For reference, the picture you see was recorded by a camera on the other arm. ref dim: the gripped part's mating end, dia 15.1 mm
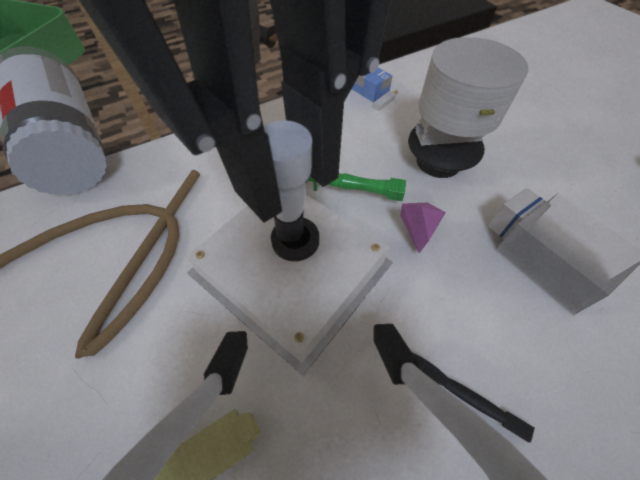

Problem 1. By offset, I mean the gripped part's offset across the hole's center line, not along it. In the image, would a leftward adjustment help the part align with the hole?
No

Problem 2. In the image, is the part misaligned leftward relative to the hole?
Yes

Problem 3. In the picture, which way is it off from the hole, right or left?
left

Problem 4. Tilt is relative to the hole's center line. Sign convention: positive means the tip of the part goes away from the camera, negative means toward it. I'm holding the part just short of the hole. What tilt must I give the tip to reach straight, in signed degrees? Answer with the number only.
-4

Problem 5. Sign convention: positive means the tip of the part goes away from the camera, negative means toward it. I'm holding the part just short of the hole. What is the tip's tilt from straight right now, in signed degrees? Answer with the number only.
4

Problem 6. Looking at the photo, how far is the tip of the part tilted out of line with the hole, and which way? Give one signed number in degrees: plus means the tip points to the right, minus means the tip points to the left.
-2°
